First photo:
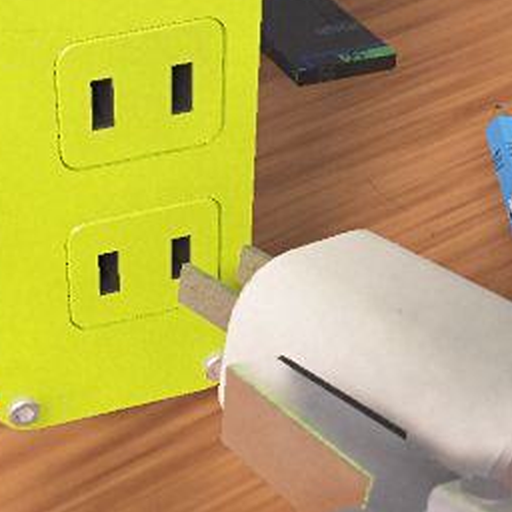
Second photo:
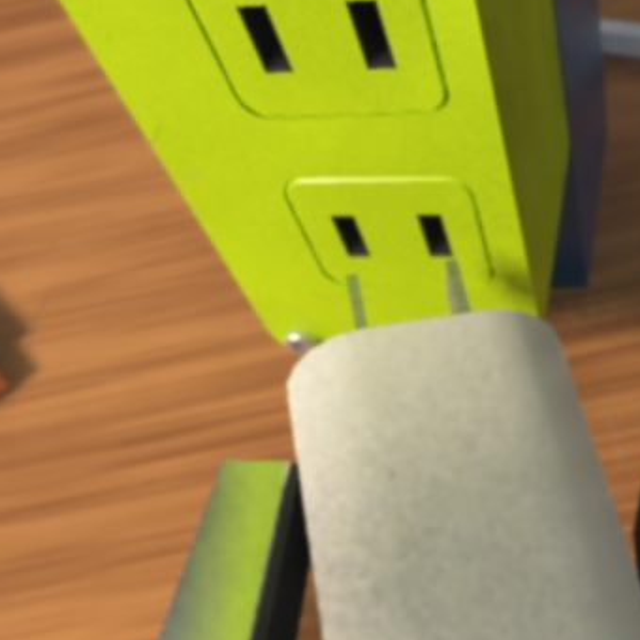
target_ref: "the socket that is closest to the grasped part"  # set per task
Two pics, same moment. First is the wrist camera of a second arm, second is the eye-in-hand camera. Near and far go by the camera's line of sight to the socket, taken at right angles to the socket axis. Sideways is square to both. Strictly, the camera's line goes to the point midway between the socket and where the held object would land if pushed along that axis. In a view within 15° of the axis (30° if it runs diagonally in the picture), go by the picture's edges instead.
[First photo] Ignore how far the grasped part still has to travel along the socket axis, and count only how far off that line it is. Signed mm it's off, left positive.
-8 mm
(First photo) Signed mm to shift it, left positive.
8 mm
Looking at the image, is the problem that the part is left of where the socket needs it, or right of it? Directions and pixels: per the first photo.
It's right of it.
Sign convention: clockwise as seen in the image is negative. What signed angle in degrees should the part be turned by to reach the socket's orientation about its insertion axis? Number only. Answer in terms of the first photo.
10
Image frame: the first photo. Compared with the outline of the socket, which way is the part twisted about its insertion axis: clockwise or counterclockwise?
It's twisted clockwise.
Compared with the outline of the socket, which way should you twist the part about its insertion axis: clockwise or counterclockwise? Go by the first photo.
Twist it counterclockwise.
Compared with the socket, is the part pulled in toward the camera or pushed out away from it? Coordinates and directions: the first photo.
Pulled in
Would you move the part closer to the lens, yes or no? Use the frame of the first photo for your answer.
No
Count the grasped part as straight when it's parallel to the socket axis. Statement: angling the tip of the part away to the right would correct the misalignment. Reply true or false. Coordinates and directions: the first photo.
true
